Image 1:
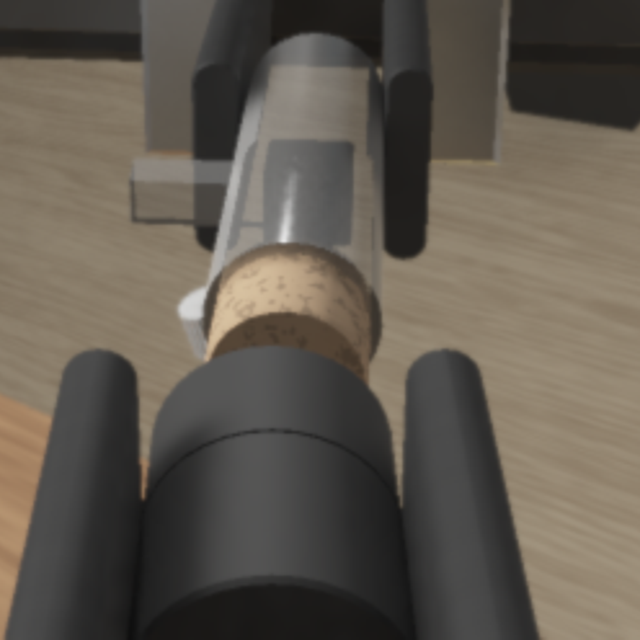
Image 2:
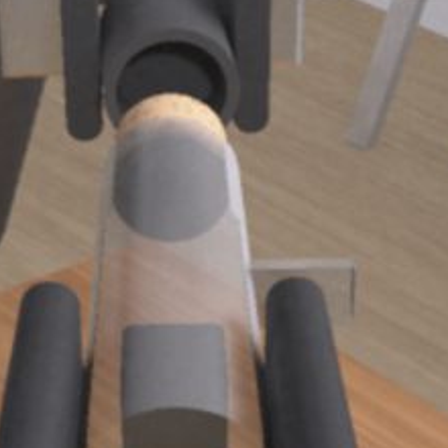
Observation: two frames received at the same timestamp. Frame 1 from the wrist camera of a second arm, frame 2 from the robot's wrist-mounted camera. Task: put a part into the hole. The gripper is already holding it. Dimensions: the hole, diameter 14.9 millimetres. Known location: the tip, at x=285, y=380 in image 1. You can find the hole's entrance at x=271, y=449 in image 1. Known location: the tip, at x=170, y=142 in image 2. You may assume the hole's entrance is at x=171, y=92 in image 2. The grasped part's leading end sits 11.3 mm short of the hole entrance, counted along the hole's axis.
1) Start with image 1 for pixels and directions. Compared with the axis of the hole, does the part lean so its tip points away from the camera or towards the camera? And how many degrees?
1° towards
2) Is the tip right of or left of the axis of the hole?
right
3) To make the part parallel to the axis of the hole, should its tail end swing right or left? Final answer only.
left
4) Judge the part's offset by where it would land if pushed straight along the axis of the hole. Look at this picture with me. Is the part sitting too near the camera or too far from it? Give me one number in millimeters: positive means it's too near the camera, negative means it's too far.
-1.7 mm
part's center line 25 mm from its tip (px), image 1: x=301, y=233
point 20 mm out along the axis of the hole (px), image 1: x=271, y=305
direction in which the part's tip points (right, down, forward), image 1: [-0.07, 0.35, -0.93]
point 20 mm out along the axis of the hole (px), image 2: x=185, y=162
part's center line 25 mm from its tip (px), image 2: x=171, y=253
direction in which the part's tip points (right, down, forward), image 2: [-0.02, -0.36, 0.93]
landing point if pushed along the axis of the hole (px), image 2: x=163, y=104
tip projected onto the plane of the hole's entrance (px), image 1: x=286, y=467
